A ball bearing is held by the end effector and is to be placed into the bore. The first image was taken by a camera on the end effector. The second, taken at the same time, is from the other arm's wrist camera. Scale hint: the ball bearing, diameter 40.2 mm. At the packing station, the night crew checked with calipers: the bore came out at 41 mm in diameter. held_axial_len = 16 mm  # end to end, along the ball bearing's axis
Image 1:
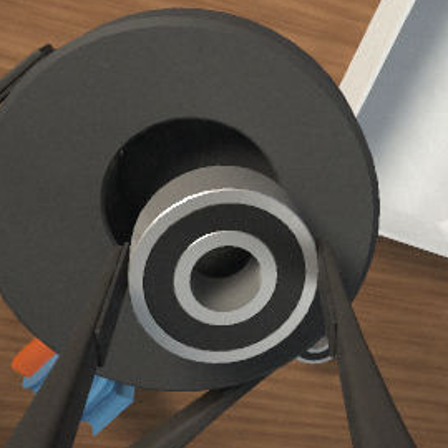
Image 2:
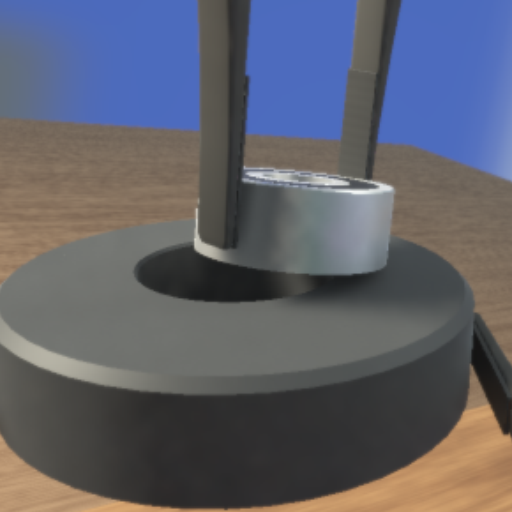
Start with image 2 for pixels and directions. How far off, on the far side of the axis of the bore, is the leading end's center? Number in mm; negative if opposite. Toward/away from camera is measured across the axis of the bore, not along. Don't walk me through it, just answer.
-1
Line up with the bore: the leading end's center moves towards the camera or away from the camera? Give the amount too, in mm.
Away, 1 mm
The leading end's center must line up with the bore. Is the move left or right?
Left
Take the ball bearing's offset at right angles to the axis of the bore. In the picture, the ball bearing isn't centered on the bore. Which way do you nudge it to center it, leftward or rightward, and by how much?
Leftward, 11 mm
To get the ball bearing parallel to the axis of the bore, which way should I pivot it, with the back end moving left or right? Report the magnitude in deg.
Left, 5 degrees
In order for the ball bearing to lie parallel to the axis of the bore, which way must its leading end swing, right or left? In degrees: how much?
Right, 5 degrees
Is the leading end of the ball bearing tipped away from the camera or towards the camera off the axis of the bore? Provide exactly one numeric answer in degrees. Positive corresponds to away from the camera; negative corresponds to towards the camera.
-7
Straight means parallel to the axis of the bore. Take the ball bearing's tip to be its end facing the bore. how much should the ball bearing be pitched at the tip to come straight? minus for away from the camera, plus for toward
-7°
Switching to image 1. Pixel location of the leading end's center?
[220, 248]
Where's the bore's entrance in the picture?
[193, 205]
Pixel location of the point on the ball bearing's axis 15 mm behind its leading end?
[226, 277]
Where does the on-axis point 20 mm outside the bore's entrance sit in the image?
[183, 241]
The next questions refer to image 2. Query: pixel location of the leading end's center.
[291, 252]
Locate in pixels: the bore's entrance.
[237, 265]
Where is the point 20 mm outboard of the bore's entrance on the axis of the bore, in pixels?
[237, 172]
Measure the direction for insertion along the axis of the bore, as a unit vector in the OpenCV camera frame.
[-0.02, 0.98, 0.21]
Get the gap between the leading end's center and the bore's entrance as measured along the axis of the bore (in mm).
3 mm
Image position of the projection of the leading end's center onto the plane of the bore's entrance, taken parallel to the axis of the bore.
[290, 267]
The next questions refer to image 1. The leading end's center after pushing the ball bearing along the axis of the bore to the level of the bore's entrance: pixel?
[221, 242]
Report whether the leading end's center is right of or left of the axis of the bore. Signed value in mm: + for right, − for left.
8
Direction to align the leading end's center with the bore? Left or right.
Left
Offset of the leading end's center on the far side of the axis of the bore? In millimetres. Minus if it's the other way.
8
